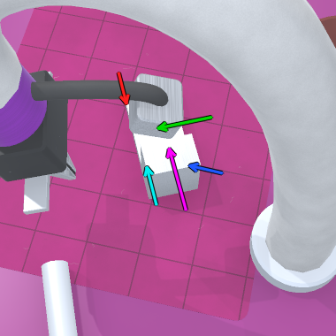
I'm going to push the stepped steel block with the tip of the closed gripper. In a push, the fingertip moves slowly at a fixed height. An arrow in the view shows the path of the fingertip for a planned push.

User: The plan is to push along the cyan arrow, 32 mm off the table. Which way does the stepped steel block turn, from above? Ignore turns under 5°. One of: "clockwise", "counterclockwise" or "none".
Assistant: clockwise
